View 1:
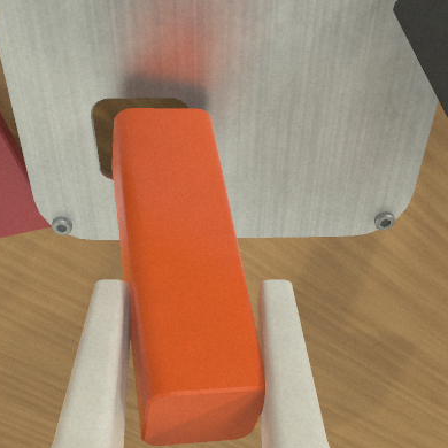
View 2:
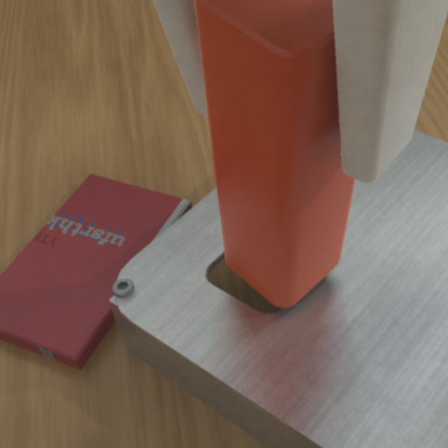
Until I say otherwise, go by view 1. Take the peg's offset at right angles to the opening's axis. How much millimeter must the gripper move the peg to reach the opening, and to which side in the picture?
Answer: 4 mm to the left
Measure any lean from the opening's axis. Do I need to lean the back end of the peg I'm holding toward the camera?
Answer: Yes.
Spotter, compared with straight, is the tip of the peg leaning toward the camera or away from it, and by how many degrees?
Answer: Toward the camera, 8.0°
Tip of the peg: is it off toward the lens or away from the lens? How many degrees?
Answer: Toward the lens, 8.0°
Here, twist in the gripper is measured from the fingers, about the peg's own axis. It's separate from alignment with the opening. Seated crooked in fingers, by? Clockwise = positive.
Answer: +8.0°
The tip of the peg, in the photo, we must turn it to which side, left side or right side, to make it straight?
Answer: right
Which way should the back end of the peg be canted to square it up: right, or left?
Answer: It should be canted left.
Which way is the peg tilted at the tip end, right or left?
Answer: Left
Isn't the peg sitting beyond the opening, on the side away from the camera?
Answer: No
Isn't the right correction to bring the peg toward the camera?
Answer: No
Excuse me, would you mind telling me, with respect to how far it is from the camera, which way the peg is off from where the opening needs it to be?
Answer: Too near the camera
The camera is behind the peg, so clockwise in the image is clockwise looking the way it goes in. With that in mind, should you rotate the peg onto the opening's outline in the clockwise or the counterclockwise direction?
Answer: Rotate it in the counterclockwise direction.
